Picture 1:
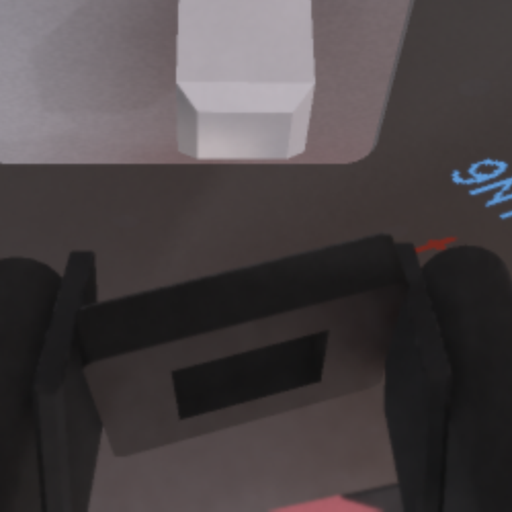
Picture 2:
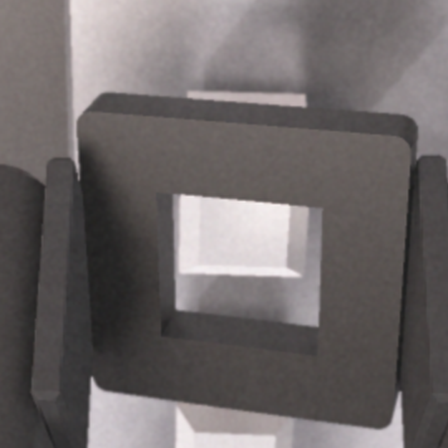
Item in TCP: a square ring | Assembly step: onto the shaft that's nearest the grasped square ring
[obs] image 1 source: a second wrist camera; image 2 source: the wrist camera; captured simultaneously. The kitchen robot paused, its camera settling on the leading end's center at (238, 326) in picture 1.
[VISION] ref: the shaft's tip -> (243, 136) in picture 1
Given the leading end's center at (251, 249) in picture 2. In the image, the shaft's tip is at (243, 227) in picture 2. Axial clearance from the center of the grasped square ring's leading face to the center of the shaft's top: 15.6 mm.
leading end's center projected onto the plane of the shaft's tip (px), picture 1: (237, 167)
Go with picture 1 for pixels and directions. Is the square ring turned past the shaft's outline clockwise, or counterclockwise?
counterclockwise
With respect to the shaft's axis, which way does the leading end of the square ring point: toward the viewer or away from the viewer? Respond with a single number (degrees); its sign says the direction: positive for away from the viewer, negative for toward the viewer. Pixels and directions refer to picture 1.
0
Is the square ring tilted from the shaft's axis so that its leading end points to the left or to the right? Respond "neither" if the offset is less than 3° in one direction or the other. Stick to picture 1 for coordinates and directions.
left
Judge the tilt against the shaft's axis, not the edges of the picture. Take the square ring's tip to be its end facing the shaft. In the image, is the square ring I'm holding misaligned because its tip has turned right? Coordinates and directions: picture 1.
No
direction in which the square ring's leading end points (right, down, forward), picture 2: [0.29, -0.48, 0.83]
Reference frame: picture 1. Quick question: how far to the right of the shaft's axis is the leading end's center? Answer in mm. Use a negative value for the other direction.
-1
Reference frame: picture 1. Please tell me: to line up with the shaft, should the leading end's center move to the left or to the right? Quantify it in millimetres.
right, 1 mm
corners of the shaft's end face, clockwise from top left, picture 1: (197, 112), (292, 112), (286, 159), (197, 158)
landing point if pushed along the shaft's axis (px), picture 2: (250, 170)
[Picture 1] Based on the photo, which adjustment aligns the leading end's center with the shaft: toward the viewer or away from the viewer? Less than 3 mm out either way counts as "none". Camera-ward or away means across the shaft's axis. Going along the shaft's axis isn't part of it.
toward
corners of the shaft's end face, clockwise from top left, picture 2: (200, 185), (290, 188), (285, 268), (198, 265)
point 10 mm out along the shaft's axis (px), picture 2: (243, 278)
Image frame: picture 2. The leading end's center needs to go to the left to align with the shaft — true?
yes
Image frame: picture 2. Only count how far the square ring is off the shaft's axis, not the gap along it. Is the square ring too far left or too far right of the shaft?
right
